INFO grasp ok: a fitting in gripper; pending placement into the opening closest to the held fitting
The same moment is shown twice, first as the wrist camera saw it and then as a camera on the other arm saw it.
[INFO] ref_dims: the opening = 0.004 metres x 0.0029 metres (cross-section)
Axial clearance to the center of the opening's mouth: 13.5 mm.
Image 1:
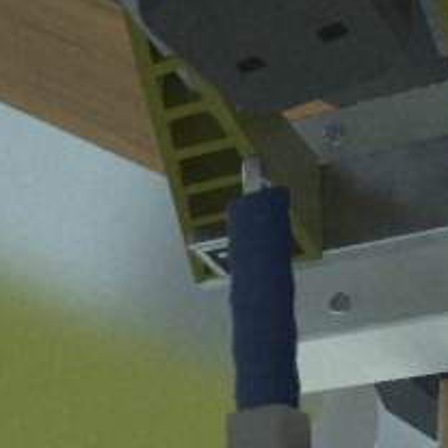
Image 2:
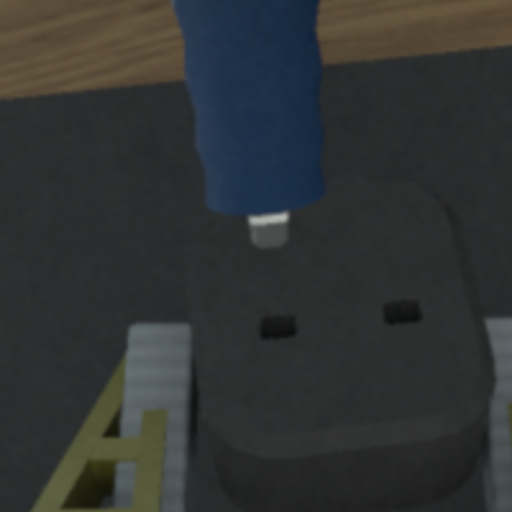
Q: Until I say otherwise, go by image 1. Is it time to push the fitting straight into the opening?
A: Yes. It's lined up and straight, so slide it straight in.
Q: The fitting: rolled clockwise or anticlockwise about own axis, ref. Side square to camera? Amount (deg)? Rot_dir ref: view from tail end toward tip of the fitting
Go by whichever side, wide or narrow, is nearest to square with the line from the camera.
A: Hard to tell from this view: somewhere between 23.0° anticlockwise and 56.0° anticlockwise. I'd look again from closer, or from another side.
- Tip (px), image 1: [255, 156]
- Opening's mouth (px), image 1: [250, 65]
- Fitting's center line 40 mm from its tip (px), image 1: [268, 433]
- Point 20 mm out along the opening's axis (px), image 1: [258, 201]
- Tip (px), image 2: [270, 240]
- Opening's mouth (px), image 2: [278, 325]
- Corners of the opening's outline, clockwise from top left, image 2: [257, 316], [295, 312], [299, 335], [260, 339]
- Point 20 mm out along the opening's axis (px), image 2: [266, 194]
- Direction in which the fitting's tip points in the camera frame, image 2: [-0.01, 0.43, 0.90]
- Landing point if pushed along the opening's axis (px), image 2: [278, 324]
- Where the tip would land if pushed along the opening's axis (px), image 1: [250, 64]
